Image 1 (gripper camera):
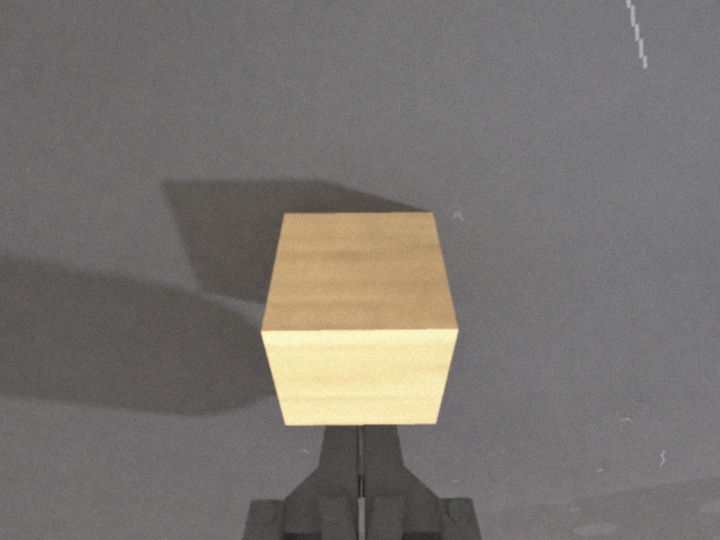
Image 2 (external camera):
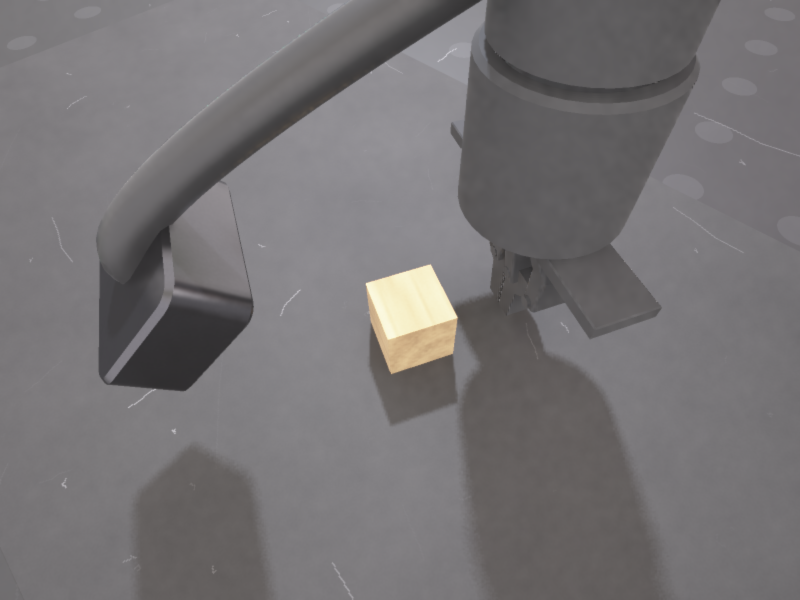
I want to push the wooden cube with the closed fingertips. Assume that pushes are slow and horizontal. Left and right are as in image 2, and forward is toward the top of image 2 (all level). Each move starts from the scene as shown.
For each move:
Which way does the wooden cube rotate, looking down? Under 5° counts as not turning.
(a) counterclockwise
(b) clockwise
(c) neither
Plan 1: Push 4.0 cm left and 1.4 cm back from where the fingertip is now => c
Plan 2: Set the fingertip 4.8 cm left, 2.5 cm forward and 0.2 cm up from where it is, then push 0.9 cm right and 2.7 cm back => b
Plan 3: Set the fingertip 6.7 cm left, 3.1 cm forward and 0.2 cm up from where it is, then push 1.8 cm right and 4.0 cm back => c
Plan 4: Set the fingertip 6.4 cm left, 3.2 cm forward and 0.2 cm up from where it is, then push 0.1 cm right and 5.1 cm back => a
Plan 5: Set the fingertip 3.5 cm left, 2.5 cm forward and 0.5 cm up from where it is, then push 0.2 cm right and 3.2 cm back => b
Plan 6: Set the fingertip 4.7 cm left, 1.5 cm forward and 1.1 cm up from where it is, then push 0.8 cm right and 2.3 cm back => b
